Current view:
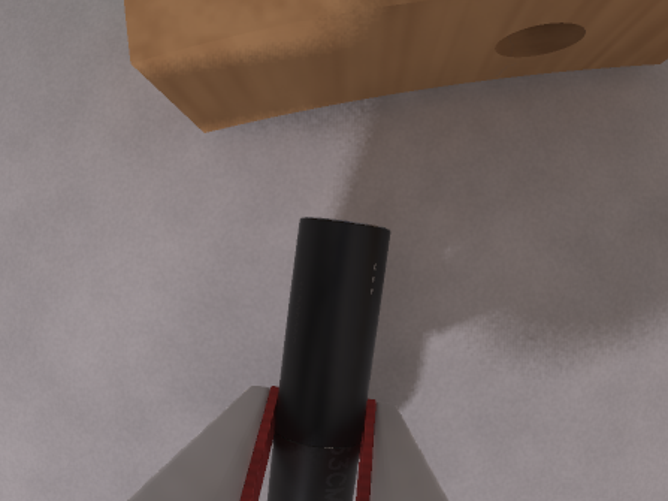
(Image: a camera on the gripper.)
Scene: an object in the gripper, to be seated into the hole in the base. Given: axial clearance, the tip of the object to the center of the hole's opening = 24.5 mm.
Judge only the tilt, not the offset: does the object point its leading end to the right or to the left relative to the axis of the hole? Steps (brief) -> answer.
Leading end at (345, 222)
30 mm back along its center line: (321, 410)
If it were straight, that would be at (381, 410)
The difference has a component of 59.2 px to the left
At about 6.1 px/mm, that's 59.2 / 6.1 = 9.7 mm
Its back end leans asin(9.7 / 30) = 19° that way, so its leading end points to the right
=> Right
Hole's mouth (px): (540, 40)
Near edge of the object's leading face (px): (335, 219)
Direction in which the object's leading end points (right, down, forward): [0.13, -0.98, -0.14]
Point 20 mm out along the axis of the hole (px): (568, 156)
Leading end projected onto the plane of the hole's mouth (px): (317, 76)
